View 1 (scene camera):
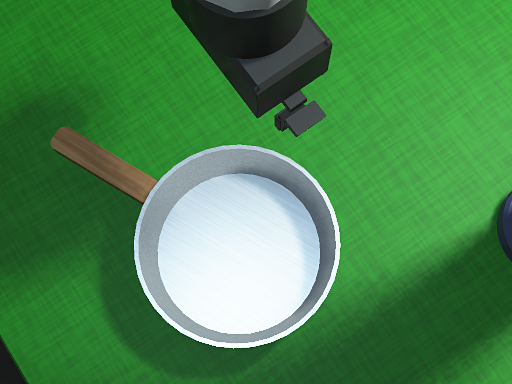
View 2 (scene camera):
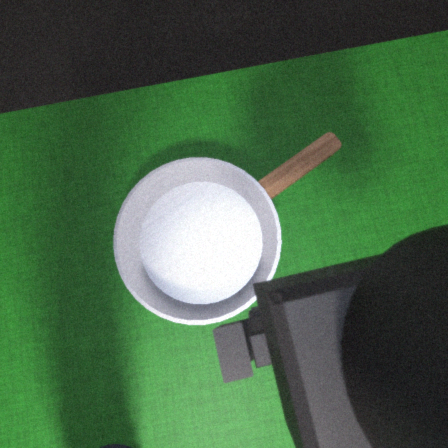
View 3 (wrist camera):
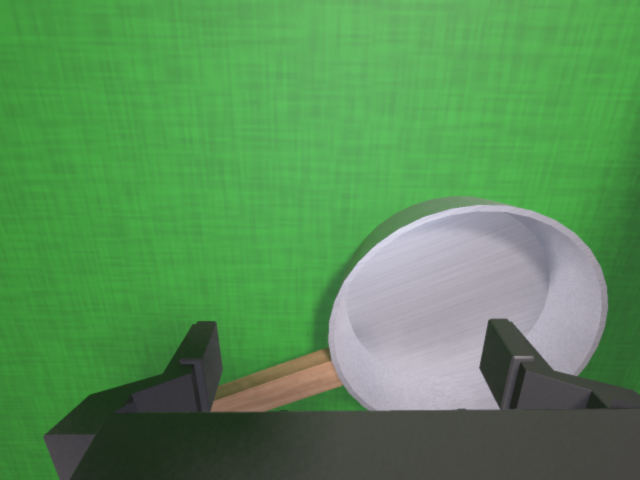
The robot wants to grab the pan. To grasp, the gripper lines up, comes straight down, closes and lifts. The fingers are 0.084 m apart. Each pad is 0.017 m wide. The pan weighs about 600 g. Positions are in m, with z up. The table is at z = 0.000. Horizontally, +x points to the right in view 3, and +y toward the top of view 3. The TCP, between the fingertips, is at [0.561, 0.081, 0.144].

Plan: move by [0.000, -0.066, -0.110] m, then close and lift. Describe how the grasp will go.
It swings in the fingers, since they grip too far from its center of mass.
